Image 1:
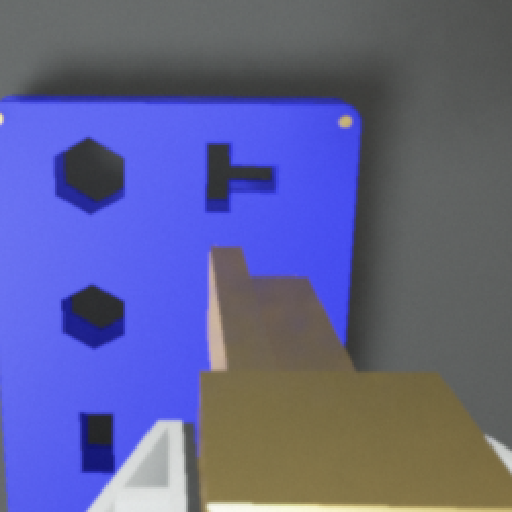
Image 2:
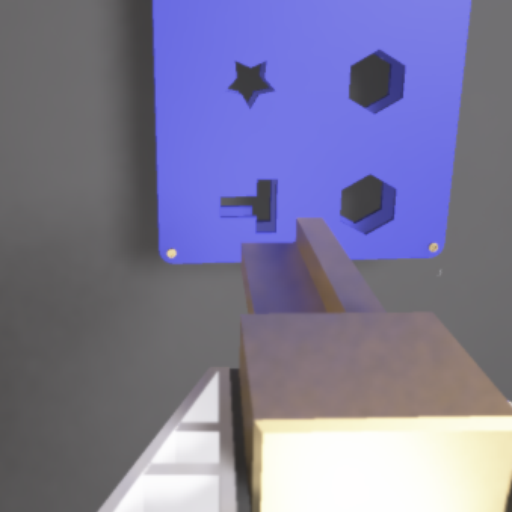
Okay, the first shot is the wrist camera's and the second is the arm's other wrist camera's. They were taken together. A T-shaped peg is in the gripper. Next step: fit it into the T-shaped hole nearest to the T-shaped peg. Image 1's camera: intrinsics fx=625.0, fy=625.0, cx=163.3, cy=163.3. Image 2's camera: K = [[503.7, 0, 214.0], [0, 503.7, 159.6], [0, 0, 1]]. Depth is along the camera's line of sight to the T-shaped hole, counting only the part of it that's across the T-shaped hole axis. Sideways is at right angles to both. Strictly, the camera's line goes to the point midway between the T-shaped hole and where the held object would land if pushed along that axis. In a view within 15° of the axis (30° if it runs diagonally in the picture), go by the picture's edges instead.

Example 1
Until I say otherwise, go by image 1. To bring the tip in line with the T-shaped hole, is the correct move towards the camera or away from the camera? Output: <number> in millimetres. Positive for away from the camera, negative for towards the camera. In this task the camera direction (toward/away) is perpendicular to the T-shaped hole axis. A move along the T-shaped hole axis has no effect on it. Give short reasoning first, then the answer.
Image 1: tip at x=257, y=291, T-shaped hole at x=241, y=178
Image 2: tip at x=280, y=255, T-shaped hole at x=248, y=207
Let g be the gap along the axis, d the offset away from image 1's camera, and s the offset to the right in image 1
s ≈ -2.8 mm
In image 1 it looks 26.4 mm out along the axis: 0.26 g + 0.96 d + 0.02 s = 26.4
In image 2 it looks 16.1 mm out along the axis: 0.34 g - 0.93 d - 0.11 s = 16.1
Solving: g = 70.0 mm, d = 8.6 mm
Answer: -8.6
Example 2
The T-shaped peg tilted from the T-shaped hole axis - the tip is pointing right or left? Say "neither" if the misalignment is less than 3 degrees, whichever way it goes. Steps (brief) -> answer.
Tip at x=257, y=291
50 mm back along its center line: x=299, y=431
If it were straight, that would be at x=287, y=431
The difference has a component of 11.5 px right
At about 6.53 px/mm, that's 11.5 / 6.53 = 1.8 mm
Its rear end leans asin(1.8 / 50) = 2° that way, so its tip points left
Answer: neither
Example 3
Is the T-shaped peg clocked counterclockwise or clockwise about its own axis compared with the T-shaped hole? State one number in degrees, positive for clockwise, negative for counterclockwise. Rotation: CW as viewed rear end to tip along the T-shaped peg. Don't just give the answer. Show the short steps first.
Across its tip, its midline runs from x=208, y=291 to x=307, y=292
Matched to the T-shaped hole, that would run from x=208, y=291 to x=307, y=292
So it's rolled about 0°
Answer: 0
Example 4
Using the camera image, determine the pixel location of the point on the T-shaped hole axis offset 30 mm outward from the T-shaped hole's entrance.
x=248, y=204
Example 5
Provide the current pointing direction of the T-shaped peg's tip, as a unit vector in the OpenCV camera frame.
[0.02, -0.23, 0.97]
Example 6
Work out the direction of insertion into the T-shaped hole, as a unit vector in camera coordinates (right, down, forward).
[0.06, -0.23, 0.97]
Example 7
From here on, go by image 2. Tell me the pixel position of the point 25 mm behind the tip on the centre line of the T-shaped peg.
x=296, y=298
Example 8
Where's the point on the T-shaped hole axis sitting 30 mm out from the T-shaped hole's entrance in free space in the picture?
x=258, y=232
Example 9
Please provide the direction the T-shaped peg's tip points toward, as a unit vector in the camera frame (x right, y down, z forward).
[-0.02, -0.23, 0.97]
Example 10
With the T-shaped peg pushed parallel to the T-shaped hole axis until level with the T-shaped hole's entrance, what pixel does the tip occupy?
x=250, y=187
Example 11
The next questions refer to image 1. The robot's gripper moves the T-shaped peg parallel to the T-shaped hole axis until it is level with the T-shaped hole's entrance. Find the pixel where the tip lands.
x=239, y=203
